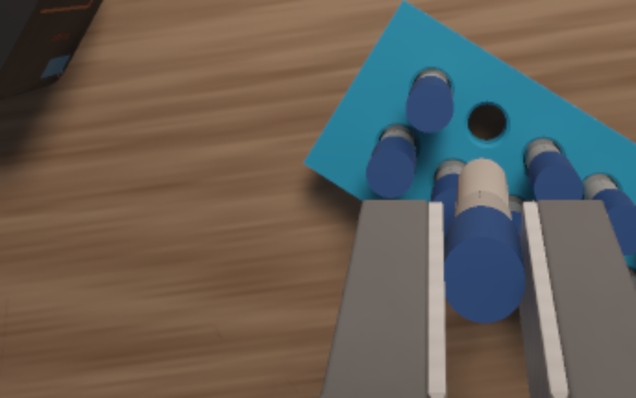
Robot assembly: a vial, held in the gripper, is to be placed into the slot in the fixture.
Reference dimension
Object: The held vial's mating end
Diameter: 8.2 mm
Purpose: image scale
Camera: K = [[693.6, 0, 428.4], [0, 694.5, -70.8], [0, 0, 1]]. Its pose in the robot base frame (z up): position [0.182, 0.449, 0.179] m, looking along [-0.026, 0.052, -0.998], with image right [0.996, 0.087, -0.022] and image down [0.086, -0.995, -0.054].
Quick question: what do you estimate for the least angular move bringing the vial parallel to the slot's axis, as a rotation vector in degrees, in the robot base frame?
[0, 3, 0]

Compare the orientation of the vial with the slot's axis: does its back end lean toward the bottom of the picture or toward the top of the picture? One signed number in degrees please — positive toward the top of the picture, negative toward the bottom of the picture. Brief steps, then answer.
Leading end at (482, 181)
30 mm back along its center line: (483, 254)
If it were straight, that would be at (495, 254)
The difference has a component of 0.0 px toward the bottom of the picture
At about 8.07 px/mm, that's 0.0 / 8.07 = 0.0 mm
Its back end leans asin(0.0 / 30) = 0° that way
Answer: 0

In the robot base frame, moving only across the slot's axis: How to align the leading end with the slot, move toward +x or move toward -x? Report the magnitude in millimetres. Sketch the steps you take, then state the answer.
Move to the right ≈ 3.5 mm, along [1.00, 0.09, 0.00]
Move toward the bottom of the picture ≈ 0.1 mm, along [0.09, -1.00, 0.00]
x: 3.5 × 1.0 + 0.1 × 0.09 = 3.5 mm
Answer: +x, 3.5 mm

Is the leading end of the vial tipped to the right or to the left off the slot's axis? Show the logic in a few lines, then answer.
Leading end at (482, 181)
30 mm back along its center line: (483, 254)
If it were straight, that would be at (495, 254)
The difference has a component of 12.4 px to the left
At about 7.89 px/mm, that's 12.4 / 7.89 = 1.6 mm
Its back end leans asin(1.6 / 30) = 3° that way, so its leading end points to the right
Answer: right

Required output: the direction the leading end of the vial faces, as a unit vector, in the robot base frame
[0.05, 0.00, -1.00]

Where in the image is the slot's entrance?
(487, 124)

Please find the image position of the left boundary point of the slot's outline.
(467, 124)

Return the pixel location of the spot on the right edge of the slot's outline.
(507, 124)

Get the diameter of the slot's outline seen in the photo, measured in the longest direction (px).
40 px

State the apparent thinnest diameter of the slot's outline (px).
39 px

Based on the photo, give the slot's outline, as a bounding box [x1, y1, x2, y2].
[467, 104, 507, 144]

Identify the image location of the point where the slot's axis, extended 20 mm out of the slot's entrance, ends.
(493, 147)

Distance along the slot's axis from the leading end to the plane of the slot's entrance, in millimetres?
Unclear from nearly end-on: probably 28 to 46 mm. A look from the side would settle it.
